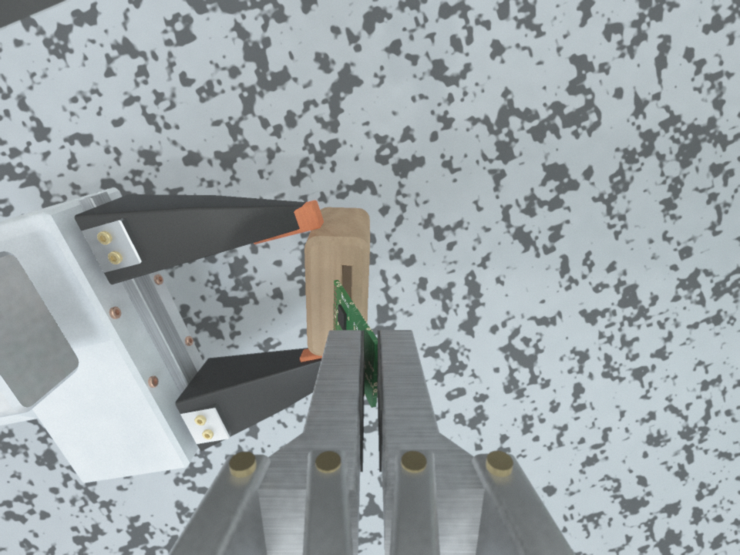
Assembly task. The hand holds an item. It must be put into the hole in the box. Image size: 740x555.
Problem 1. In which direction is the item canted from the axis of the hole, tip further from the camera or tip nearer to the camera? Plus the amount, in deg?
3° further

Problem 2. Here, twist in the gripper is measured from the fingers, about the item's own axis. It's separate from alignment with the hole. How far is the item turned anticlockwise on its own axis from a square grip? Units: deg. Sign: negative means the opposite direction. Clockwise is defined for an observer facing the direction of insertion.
-3

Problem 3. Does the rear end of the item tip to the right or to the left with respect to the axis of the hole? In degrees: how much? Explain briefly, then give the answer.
Tip at (335, 306)
30 mm back along its center line: (360, 349)
If it were straight, that would be at (328, 352)
The difference has a component of 30.9 px to the right
At about 3.29 px/mm, that's 30.9 / 3.29 = 9.4 mm
Its rear end leans asin(9.4 / 30) = 18° that way, so its tip points to the left
Final answer: 18° right

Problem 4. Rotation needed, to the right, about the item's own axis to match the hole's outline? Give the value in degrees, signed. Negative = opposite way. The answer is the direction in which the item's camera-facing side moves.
-1

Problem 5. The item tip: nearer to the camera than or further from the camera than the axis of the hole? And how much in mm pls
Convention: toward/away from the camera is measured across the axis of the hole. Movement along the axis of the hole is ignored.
1.7 mm further

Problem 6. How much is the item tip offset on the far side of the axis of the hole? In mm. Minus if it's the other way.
1.7
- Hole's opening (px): (346, 294)
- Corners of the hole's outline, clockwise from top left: (342, 265), (352, 266), (351, 321), (341, 321)
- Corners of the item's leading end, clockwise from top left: (333, 279), (338, 279), (337, 331), (332, 332)
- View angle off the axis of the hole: 26°
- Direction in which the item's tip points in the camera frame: [-0.32, -0.38, 0.87]
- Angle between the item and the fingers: 18°
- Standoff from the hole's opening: 7.8 mm
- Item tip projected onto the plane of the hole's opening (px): (336, 297)
